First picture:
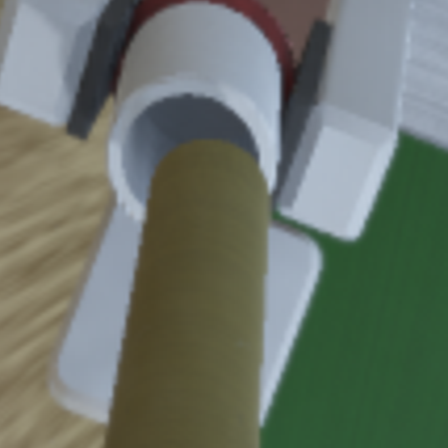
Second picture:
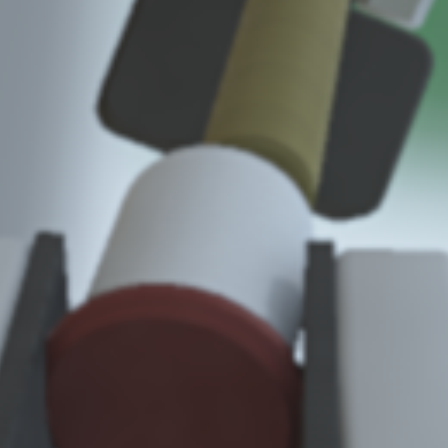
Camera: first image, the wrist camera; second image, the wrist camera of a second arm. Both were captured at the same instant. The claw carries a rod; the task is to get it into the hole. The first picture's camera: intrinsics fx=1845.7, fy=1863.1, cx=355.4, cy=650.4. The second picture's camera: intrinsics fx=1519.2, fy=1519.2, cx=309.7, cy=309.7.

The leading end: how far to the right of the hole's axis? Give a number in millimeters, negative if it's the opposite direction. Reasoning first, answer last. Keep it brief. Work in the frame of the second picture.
Leading end at x=252, y=193, hole at x=216, y=231
Gap along the axis ≈ 7.9 mm
Pushed straight in, it lands at x=240, y=243
Its miss has a component of 26.0 px to the right
Scale that way ≈ 12.62 px/mm
Offset = 26.0 / 12.62 = 2.1 mm
Answer: 2.1
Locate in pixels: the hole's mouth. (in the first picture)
x=190, y=162
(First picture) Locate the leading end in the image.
x=210, y=194
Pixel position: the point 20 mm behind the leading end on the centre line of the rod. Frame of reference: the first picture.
x=198, y=297
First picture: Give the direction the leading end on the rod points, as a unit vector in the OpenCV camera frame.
[-0.02, -0.59, 0.81]
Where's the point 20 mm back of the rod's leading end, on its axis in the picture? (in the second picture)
x=277, y=88
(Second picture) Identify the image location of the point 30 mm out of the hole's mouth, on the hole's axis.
x=260, y=68
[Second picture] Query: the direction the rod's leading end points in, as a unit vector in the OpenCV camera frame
[-0.09, 0.56, -0.82]
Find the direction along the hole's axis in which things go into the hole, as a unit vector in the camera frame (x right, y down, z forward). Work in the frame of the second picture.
[-0.09, 0.56, -0.82]
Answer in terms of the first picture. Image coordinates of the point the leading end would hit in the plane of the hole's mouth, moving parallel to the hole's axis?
x=214, y=159
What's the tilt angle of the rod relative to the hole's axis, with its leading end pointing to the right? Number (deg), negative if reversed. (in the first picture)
0
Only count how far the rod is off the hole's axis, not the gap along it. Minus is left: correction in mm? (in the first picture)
-2.1 mm
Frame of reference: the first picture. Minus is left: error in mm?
2.1 mm
